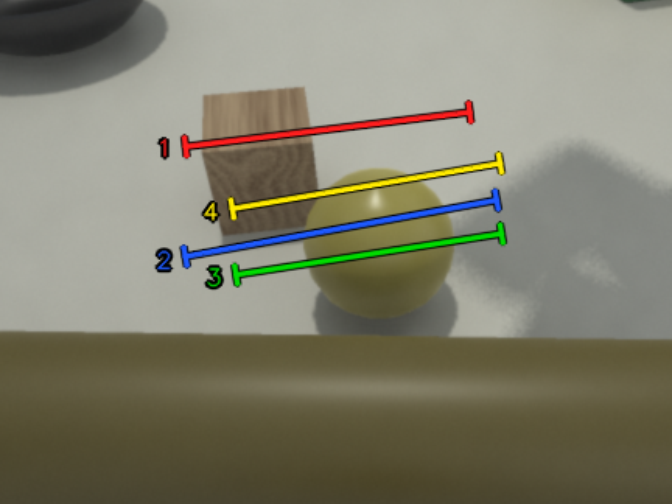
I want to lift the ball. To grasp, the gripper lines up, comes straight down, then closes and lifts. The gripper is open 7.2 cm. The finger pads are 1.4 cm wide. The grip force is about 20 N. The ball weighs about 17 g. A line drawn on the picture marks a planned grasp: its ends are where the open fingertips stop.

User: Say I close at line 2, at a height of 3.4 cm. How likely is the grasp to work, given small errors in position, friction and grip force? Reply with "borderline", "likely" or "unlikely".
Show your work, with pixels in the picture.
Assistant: Open fingertips: (185, 256) and (496, 200)
Way in: clear.
The fingers overlap it by 0.4 cm from their tips.
They meet a corner or a slope.
That's too steep for friction to hold.
Answer: unlikely
